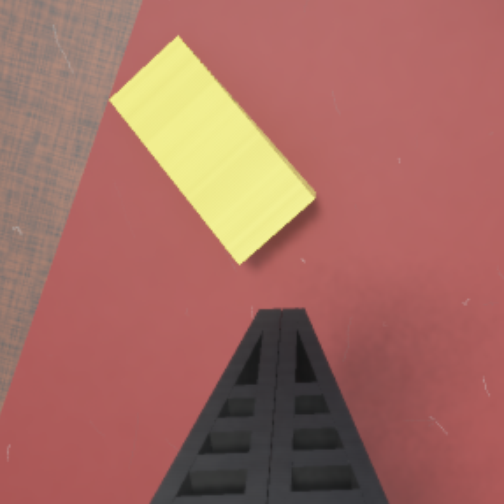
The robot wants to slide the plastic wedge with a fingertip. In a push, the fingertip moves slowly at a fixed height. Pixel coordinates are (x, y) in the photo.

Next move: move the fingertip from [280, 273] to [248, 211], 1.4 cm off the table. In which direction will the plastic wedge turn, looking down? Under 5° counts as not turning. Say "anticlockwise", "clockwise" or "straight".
straight
